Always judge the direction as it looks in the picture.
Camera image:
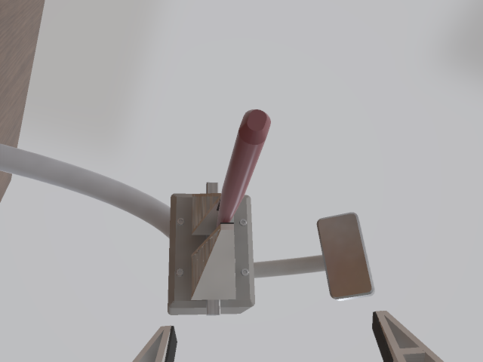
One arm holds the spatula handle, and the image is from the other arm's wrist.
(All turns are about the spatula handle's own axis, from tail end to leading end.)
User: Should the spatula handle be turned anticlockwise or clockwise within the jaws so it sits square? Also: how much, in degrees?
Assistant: Anticlockwise, 19°

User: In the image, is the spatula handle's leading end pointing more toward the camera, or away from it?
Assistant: Toward

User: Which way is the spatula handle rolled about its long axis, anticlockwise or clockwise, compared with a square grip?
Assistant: Clockwise
